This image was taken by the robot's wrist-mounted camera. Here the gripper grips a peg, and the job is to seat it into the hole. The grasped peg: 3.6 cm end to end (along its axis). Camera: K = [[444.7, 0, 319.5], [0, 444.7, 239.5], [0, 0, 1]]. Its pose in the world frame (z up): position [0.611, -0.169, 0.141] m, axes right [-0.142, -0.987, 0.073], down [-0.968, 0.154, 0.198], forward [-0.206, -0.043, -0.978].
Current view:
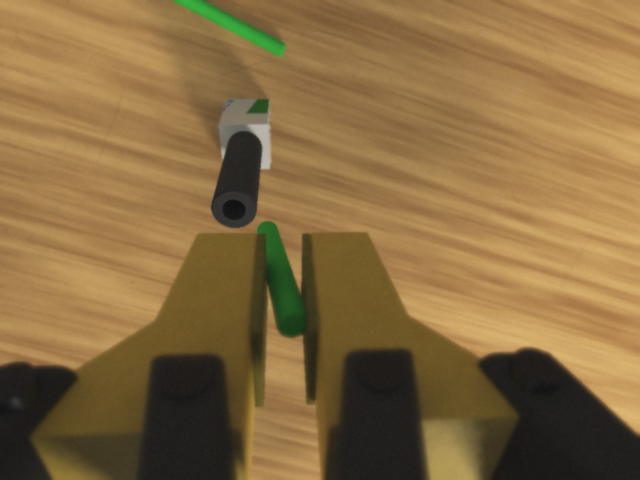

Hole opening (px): x=233, y=210
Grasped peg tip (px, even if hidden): x=267, y=230
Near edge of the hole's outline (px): x=234, y=199
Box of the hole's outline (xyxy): [221, 199, 245, 219]
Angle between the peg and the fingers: 15°

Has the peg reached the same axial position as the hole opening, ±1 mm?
No
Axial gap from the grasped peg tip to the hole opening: 7.4 mm
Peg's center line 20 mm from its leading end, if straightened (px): x=263, y=298
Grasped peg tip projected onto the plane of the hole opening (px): x=268, y=211

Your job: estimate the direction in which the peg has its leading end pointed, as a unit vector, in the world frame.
[0.17, 0.10, -0.98]

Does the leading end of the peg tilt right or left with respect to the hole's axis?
Left

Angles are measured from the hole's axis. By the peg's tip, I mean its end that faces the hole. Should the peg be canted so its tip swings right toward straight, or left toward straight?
Right

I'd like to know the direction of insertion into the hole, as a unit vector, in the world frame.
[0.38, -0.05, -0.92]

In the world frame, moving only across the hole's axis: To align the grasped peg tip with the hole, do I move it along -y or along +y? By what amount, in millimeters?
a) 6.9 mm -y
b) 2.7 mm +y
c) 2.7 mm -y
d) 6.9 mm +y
d

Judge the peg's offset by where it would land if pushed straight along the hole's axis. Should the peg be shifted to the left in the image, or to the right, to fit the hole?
It should be shifted to the left.

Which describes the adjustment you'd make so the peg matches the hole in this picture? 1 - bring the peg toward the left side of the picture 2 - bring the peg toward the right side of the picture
1

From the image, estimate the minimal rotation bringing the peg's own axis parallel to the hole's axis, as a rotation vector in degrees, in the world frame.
[-8, -12, -3]

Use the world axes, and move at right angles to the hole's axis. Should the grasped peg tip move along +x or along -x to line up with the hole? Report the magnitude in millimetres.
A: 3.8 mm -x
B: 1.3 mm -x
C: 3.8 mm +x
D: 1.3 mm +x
D

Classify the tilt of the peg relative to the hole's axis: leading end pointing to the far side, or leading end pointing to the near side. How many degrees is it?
14° to the far side

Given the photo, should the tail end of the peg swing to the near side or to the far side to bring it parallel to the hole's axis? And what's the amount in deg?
14° to the far side
